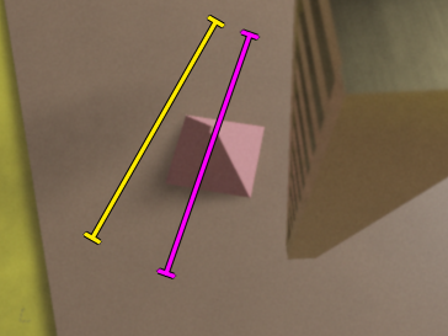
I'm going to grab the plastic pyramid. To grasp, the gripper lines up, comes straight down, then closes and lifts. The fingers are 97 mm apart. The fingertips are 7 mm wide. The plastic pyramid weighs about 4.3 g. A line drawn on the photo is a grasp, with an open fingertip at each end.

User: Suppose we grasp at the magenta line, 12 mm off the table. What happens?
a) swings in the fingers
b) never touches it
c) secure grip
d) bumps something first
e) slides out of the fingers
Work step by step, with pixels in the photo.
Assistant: Open fingertips: (166, 273) and (249, 34)
Way in: clear.
The fingers overlap it by 3 mm from their tips.
They meet a corner or a slope.
That's too steep for friction to hold.
Answer: e
